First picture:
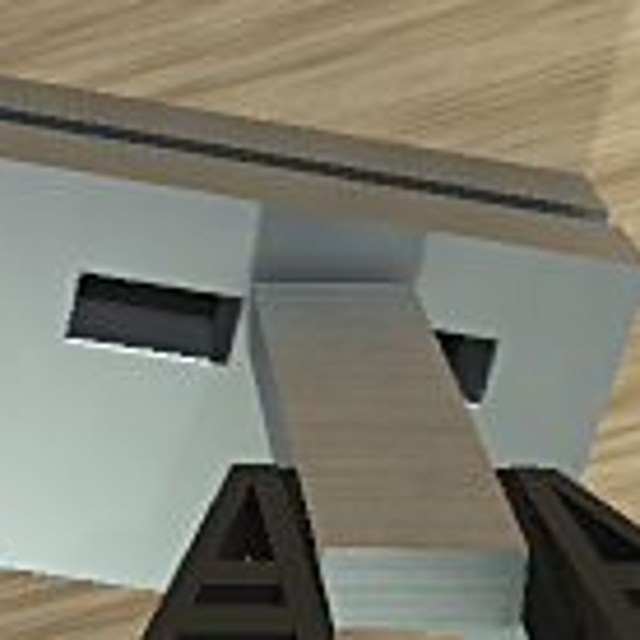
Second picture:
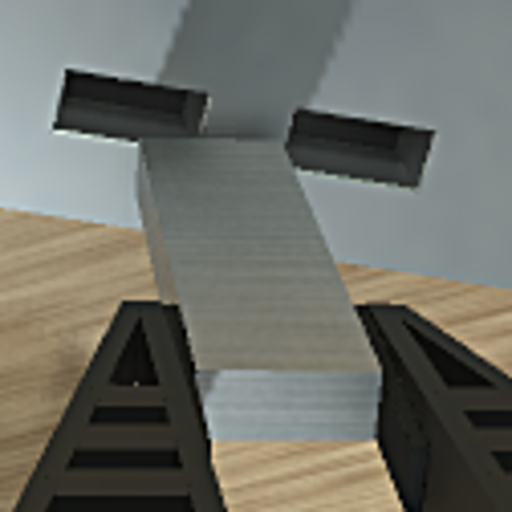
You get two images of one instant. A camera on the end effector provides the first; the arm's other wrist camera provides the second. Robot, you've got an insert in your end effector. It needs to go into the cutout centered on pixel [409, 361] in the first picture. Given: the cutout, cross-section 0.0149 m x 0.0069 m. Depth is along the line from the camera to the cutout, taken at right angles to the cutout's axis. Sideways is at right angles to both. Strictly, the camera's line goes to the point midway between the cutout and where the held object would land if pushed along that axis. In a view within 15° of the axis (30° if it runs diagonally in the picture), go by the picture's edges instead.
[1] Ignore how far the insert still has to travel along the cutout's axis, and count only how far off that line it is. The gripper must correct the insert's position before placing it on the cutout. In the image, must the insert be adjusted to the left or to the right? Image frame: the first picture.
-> To the right
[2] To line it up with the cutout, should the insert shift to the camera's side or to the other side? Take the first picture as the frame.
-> the other side
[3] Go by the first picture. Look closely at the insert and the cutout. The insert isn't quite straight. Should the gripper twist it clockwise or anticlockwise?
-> clockwise
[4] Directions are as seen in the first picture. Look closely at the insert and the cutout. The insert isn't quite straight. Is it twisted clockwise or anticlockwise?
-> anticlockwise
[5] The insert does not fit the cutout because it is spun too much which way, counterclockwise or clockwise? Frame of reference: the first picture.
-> counterclockwise
